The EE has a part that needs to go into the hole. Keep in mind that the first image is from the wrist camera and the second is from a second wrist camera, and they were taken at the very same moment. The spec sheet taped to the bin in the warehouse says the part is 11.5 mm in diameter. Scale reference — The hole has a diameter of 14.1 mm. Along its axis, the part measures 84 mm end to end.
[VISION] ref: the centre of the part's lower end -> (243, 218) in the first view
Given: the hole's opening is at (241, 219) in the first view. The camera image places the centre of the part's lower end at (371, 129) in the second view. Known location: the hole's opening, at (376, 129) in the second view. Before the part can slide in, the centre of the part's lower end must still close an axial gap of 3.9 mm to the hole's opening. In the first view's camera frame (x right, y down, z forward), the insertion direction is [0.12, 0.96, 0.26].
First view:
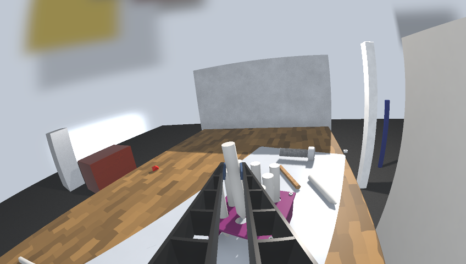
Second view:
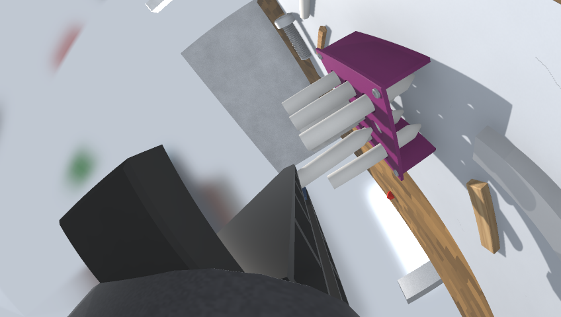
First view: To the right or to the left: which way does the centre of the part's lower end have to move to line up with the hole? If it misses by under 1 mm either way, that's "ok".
Left

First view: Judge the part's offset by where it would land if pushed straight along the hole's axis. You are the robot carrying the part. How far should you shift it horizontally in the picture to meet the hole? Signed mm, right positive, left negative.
-2.6 mm

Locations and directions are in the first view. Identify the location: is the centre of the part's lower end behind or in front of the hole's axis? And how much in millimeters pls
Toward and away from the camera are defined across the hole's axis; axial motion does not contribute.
2.4 mm in front

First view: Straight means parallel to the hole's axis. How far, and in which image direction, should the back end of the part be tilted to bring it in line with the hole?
4° to the right
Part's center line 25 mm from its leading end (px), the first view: (239, 200)
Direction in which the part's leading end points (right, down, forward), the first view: [0.18, 0.95, 0.26]
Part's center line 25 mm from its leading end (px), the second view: (341, 150)
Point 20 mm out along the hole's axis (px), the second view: (352, 144)
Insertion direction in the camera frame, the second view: [0.83, -0.52, -0.19]
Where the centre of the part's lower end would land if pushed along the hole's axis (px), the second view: (376, 125)
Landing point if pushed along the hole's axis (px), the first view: (243, 220)
